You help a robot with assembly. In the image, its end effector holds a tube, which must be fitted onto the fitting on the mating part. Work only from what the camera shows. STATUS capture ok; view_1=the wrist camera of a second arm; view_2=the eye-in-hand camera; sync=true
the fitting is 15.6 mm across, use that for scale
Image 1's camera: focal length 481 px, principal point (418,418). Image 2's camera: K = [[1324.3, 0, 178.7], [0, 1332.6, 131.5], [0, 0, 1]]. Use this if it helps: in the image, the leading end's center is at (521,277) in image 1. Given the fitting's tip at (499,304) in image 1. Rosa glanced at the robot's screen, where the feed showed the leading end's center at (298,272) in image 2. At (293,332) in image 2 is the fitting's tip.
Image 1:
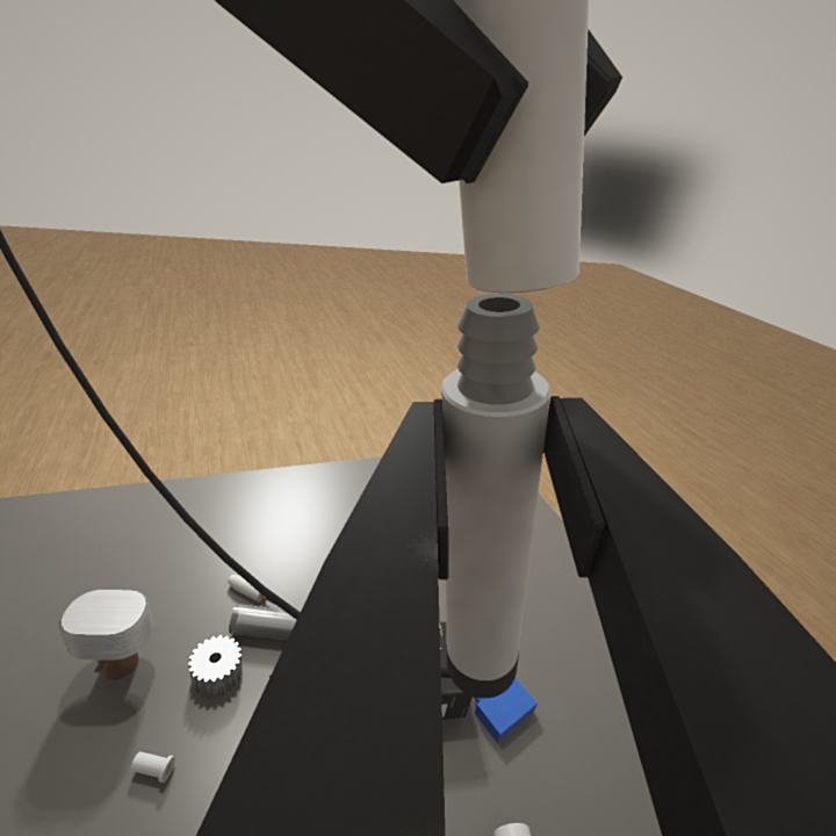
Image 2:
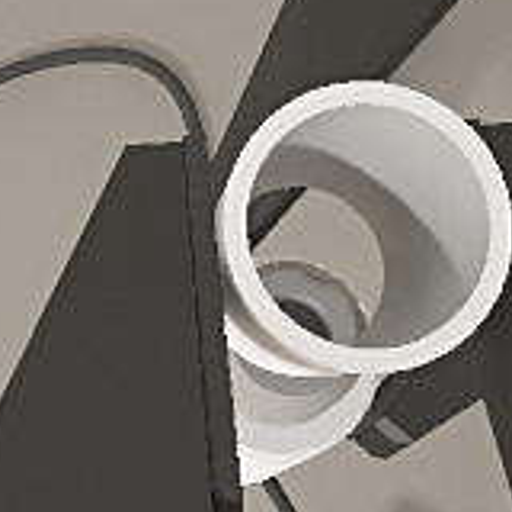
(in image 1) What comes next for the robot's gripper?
Tilt the tube's rear end 5 degrees right and 3 degrees closer to the camera, pivoting on its leading end. Move the tube 4 mm left and 3 mm farther from the camera. Then guide it straight on.
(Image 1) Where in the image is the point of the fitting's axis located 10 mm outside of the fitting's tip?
(502,249)
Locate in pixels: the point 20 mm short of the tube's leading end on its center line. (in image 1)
(518,145)
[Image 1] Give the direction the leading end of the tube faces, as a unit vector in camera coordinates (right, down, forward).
[0.13, 0.86, 0.49]
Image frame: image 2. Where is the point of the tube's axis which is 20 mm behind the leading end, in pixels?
(328,251)
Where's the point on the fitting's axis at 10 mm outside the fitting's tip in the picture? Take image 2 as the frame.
(303,316)
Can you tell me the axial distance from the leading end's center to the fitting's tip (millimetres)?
6
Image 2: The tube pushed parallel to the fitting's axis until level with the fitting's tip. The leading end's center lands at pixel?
(293,283)
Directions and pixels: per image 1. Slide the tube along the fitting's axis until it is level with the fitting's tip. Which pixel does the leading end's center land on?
(519,310)
